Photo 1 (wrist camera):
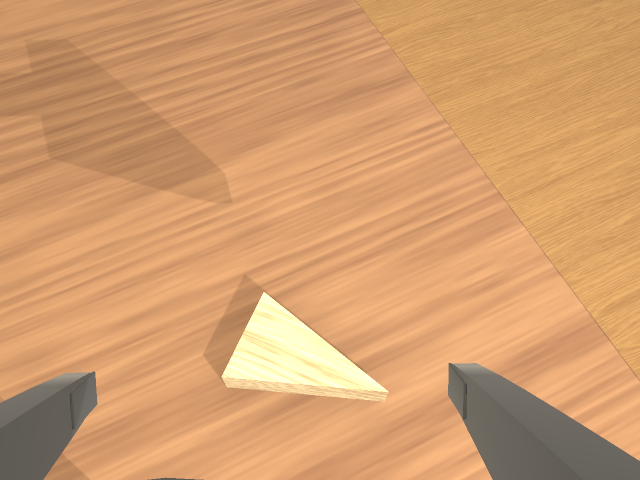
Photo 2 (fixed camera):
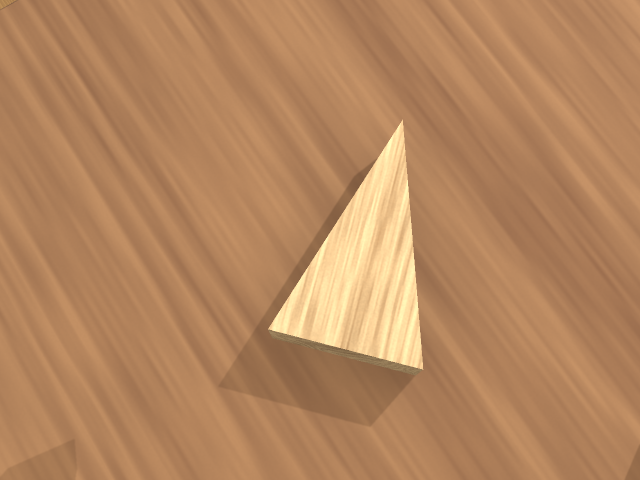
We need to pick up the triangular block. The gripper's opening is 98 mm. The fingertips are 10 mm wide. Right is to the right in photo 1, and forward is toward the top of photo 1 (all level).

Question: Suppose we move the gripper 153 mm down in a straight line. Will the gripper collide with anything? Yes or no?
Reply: Yes
